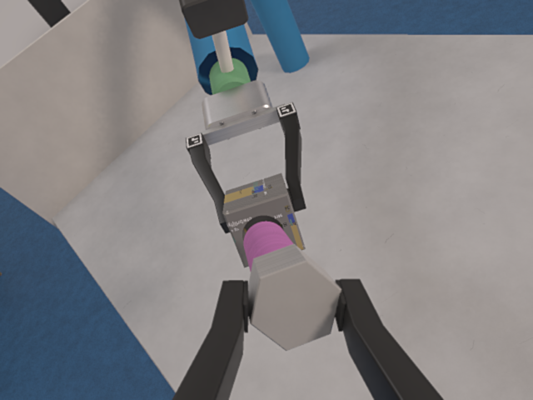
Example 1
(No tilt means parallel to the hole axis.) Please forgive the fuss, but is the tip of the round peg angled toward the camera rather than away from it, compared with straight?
No

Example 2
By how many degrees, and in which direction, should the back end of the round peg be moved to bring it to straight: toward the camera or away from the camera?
11°, away from the camera

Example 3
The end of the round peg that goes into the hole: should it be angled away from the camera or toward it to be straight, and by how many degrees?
Toward the camera, 11°

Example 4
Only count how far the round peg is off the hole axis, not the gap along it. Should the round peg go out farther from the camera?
Yes

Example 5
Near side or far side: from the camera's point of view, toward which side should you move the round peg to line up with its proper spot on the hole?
Far side

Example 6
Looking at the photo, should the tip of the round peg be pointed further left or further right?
It should be pointed further right.
